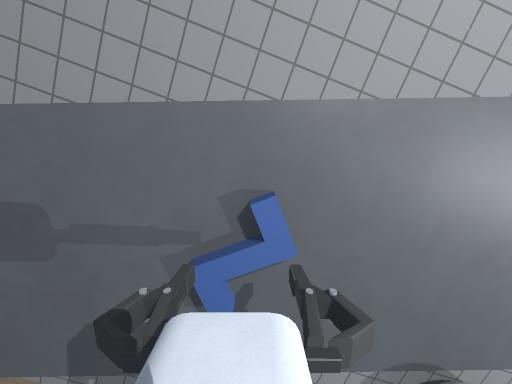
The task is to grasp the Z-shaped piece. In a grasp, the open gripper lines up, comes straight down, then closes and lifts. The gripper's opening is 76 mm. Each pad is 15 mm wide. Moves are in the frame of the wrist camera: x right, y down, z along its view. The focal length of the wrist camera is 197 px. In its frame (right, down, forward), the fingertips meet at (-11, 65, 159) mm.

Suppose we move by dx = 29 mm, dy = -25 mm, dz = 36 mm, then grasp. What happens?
It's held firmly, and lifts cleanly.

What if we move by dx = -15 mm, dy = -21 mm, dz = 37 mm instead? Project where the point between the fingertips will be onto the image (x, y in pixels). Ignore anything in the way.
(229, 236)
